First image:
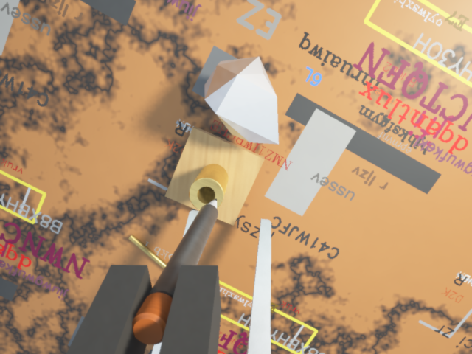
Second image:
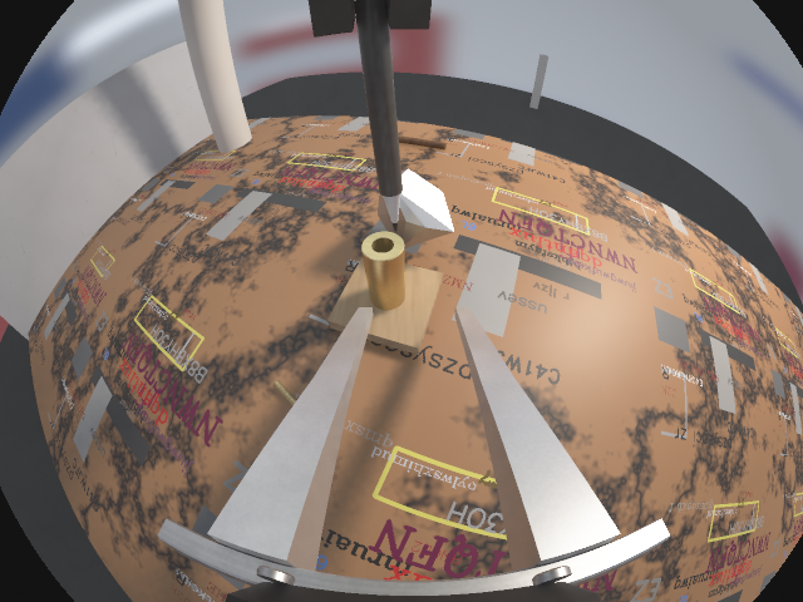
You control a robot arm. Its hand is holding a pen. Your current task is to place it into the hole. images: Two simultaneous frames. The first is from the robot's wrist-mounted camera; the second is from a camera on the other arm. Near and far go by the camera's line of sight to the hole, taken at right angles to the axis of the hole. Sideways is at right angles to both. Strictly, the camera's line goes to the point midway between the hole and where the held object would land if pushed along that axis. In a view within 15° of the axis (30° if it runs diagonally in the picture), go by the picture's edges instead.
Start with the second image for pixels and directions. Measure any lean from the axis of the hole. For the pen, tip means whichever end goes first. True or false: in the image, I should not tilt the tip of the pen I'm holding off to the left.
False

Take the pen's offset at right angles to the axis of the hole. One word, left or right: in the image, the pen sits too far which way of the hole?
right

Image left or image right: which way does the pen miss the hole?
Image right

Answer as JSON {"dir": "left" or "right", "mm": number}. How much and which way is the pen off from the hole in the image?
{"dir": "right", "mm": 6.7}
